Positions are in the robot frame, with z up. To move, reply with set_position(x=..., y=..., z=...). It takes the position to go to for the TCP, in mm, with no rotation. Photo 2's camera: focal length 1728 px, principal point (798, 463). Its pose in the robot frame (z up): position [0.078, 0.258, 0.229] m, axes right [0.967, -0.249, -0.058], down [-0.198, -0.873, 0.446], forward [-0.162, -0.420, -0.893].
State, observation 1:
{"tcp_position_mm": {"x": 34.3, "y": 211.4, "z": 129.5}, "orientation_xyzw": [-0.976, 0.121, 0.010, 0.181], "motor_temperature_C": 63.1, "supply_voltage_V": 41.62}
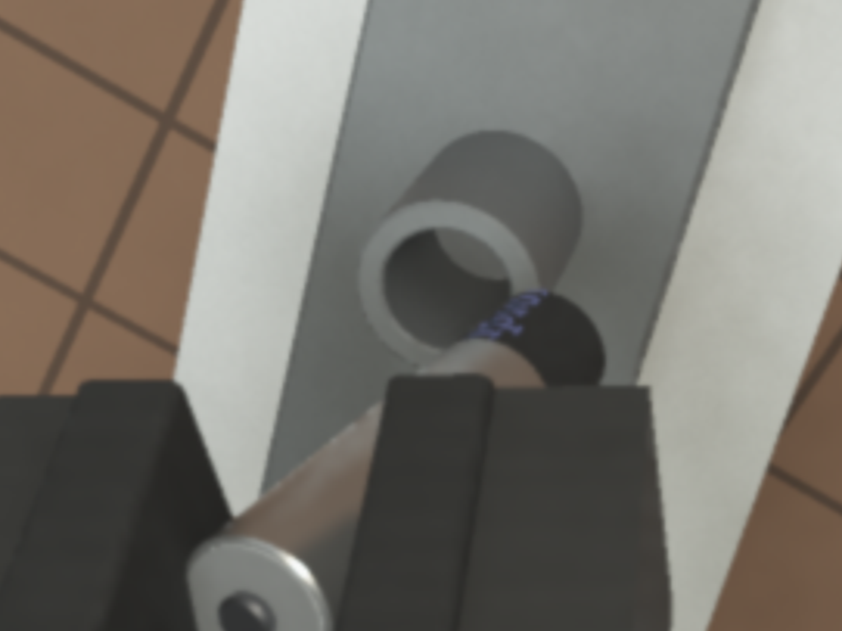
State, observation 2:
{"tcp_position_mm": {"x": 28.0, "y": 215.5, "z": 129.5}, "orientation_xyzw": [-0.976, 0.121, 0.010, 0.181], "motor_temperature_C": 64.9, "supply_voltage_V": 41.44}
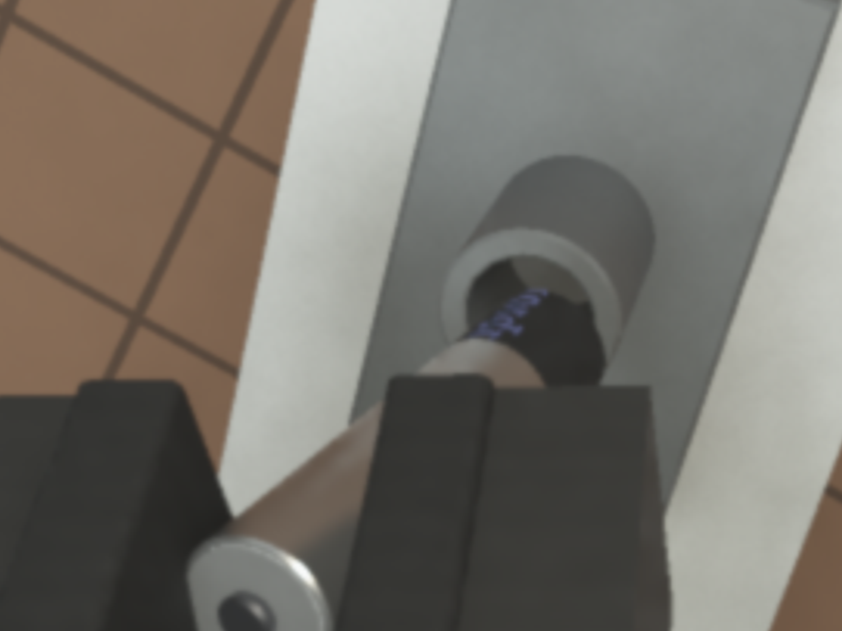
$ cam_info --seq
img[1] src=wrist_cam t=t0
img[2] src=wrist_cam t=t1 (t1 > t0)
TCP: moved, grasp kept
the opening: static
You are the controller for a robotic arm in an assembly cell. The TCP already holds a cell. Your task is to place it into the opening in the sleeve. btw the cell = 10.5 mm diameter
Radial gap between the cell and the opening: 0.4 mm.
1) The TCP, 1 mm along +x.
set_position(x=29.0, y=215.5, z=129.5)
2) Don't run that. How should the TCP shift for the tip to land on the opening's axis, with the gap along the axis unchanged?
set_position(x=24.8, y=215.9, z=129.5)
